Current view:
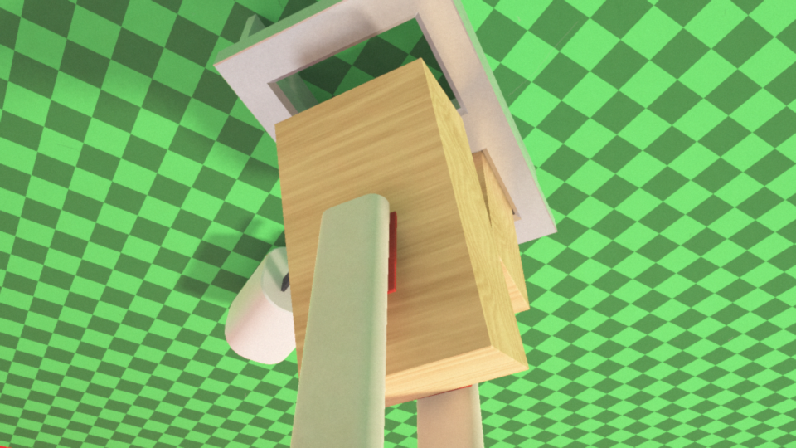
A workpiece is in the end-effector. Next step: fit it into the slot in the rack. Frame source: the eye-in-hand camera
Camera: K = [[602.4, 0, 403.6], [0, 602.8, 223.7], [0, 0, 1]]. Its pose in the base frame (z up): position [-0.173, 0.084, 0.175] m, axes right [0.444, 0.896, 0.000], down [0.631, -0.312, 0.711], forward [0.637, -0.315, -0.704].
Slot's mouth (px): (369, 98)
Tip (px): (371, 120)
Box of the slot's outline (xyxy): [274, 20, 461, 162]
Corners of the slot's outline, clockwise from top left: (274, 85), (415, 20), (461, 111), (332, 162)
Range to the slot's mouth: 17.2 cm
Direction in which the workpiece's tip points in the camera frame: [-0.17, -0.88, 0.44]
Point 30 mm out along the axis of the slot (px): (364, 167)
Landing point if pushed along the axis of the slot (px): (373, 95)

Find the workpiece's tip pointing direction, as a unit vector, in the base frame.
[-0.35, -0.02, -0.94]

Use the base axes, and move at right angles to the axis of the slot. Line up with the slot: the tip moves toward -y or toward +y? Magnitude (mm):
1 mm -y

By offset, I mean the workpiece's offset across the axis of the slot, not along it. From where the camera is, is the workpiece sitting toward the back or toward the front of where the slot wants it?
front

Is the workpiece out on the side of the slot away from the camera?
No

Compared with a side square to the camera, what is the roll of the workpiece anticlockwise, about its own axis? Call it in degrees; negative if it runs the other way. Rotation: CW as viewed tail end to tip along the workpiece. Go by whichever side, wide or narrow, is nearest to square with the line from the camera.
21

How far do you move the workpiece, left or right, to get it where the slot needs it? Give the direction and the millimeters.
1 mm left

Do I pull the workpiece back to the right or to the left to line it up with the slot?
left

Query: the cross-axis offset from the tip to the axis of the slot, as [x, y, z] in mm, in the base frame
[0.3, -1.3, 0.0]

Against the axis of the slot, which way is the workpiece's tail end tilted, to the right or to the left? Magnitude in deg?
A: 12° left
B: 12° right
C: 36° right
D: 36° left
B

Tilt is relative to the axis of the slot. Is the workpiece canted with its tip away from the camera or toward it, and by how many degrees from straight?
Tip toward the camera, 17°

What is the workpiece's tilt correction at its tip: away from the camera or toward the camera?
The tip needs 17° away from the camera.

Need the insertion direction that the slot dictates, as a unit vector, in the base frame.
[0.00, 0.00, -1.00]
